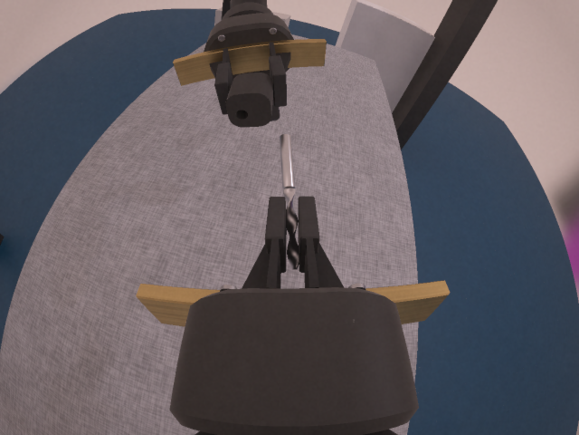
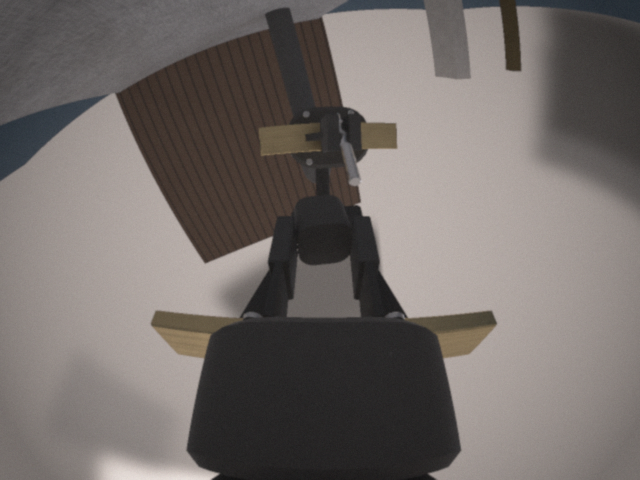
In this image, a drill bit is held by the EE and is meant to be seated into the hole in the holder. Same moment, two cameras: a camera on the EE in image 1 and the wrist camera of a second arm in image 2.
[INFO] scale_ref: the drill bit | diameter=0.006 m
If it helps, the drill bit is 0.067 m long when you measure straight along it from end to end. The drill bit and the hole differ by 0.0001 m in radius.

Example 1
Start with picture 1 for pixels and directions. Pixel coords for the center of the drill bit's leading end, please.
(285, 136)
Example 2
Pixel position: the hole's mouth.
(241, 114)
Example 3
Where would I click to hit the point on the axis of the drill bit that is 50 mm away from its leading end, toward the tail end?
(292, 230)
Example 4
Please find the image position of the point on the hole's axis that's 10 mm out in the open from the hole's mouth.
(239, 127)
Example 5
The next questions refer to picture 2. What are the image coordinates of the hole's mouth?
(310, 212)
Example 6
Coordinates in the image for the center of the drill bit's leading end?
(355, 181)
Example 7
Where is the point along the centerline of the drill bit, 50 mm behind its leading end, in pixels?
(341, 129)
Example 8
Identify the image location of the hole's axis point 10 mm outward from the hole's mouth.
(308, 201)
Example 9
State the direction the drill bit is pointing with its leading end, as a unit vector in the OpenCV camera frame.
[0.08, 0.80, -0.59]
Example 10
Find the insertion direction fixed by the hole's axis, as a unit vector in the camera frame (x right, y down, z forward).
[0.14, 0.67, -0.73]
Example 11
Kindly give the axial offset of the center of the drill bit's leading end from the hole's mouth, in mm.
5.3 mm
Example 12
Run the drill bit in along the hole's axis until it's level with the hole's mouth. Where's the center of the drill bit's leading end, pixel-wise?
(358, 187)
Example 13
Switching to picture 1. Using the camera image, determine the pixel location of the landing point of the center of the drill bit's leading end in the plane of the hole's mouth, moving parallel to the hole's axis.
(285, 129)
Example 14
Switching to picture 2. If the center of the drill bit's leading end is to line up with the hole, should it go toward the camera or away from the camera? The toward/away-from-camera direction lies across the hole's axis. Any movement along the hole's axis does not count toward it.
away
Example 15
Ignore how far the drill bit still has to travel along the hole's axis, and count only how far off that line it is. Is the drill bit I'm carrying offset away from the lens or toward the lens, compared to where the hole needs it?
It's offset toward the lens.
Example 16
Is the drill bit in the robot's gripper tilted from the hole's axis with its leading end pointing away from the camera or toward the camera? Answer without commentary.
away
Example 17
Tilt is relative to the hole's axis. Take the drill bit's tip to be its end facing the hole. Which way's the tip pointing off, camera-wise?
Away from the camera.
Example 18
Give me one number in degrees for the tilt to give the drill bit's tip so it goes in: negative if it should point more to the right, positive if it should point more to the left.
-7°
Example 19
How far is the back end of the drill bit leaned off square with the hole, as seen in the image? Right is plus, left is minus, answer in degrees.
7°
